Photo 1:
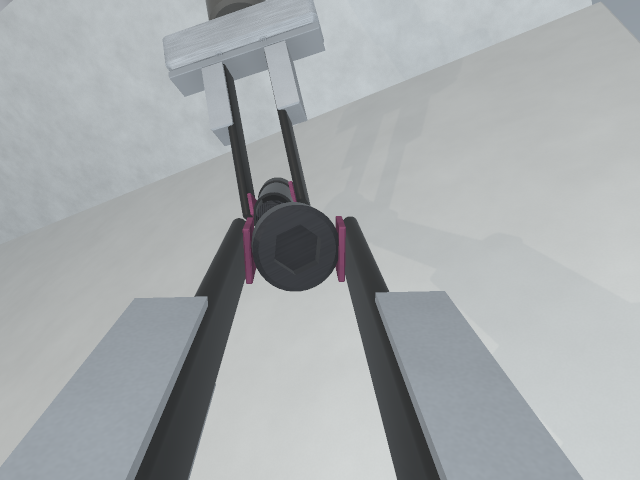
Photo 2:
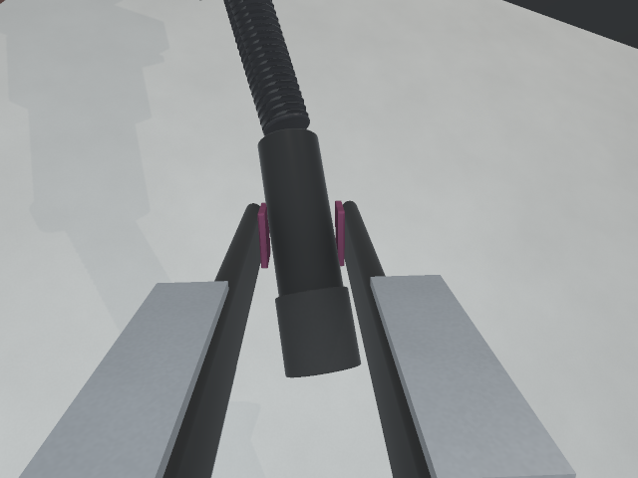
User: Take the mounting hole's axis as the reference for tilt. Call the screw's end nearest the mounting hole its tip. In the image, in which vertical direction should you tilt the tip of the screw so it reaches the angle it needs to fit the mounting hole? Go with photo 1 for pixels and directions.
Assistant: Up
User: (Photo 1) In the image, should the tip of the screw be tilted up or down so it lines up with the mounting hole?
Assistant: up
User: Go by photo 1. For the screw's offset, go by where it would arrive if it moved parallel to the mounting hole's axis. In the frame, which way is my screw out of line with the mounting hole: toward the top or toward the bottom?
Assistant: bottom
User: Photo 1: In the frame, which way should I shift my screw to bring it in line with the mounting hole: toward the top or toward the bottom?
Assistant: top
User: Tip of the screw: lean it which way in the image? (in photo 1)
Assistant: Right
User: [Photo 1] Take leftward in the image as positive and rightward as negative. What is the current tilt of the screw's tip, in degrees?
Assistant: 7°
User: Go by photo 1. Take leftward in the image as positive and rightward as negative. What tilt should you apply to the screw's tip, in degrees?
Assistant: -7°
